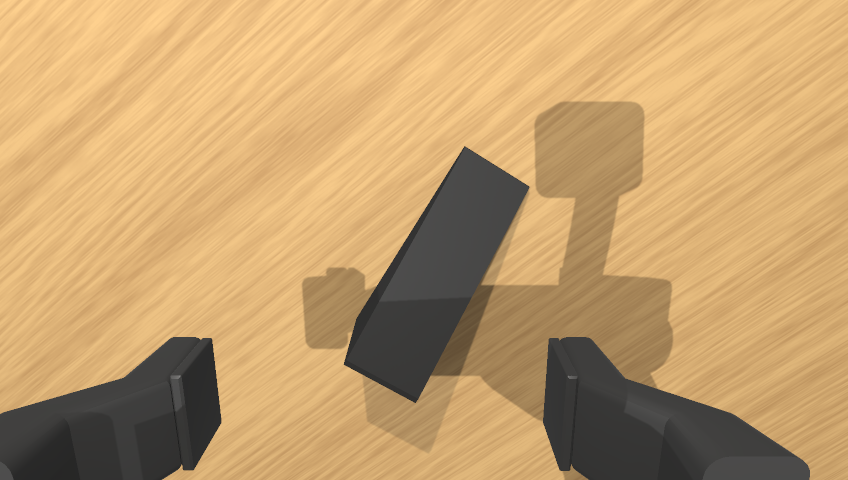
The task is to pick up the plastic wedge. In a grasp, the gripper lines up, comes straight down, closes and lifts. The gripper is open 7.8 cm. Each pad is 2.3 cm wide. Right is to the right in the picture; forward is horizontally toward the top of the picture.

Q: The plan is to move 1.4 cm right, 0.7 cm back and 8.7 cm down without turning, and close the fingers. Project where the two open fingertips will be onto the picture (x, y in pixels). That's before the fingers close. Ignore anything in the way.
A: (333, 281) and (533, 281)

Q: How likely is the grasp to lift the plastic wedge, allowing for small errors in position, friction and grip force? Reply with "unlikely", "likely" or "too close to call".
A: likely
